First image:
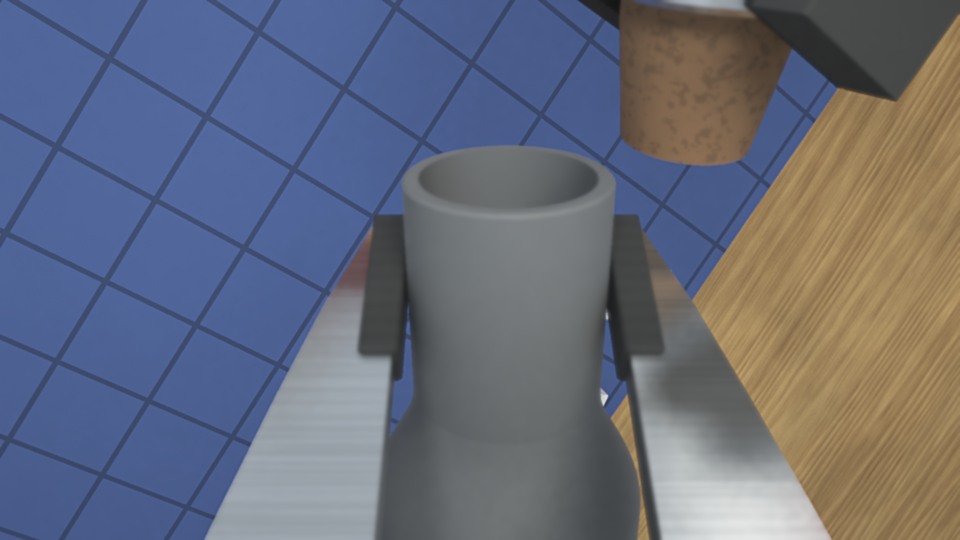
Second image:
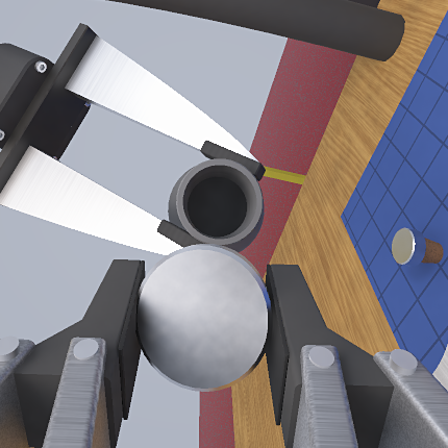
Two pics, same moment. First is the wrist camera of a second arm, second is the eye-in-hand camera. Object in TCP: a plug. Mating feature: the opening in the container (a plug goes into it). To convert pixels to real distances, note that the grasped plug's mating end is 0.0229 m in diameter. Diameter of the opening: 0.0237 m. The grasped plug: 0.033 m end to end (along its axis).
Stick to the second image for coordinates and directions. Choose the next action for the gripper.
Swing the plug's tail end 6.4° to the right, pivoting on its leading end. Move the plug 1.8 mm to the right and 28.4 mm toward the top of the picture. Then push it straight in.
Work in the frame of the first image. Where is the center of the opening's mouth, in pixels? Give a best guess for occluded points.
[508, 175]
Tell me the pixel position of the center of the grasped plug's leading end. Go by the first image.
[683, 139]
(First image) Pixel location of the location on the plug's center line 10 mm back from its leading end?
[697, 71]
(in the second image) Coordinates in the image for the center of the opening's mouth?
[219, 201]
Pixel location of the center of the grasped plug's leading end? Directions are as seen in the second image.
[214, 294]
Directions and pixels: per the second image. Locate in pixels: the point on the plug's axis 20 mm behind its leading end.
[207, 306]
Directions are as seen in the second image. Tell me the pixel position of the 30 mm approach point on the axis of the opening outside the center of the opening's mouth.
[223, 194]
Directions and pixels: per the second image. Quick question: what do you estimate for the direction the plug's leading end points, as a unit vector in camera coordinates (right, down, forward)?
[0.12, 0.17, 0.98]
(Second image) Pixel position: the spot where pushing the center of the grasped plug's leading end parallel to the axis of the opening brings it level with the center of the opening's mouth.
[214, 293]
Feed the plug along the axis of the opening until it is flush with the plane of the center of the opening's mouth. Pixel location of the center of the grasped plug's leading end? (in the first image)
[682, 147]
